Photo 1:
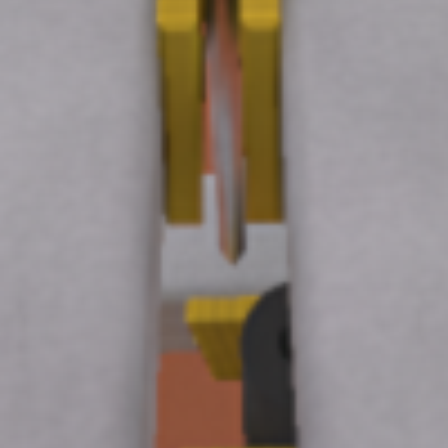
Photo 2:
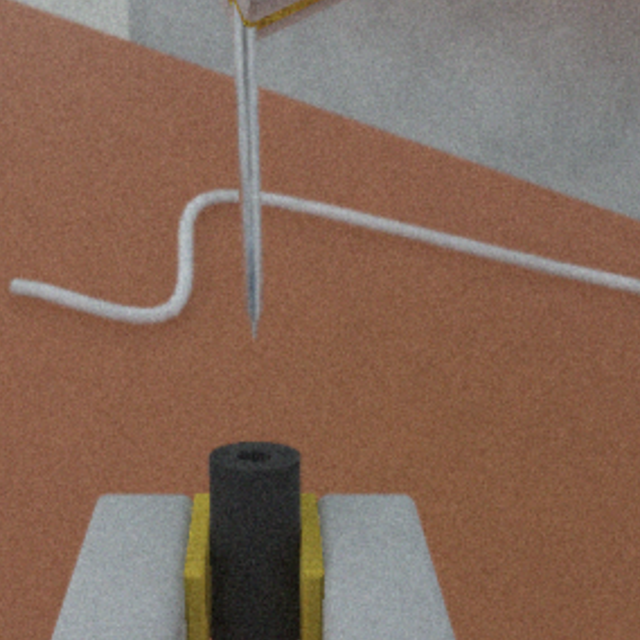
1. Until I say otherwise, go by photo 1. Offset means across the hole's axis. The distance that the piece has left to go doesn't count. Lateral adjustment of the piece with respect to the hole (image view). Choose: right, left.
Right
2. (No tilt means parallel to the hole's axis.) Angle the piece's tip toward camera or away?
away
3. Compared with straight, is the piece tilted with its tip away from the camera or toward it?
It's tilted with its tip toward the camera.
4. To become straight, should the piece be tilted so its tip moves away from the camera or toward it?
It should be tilted so its tip moves away from the camera.
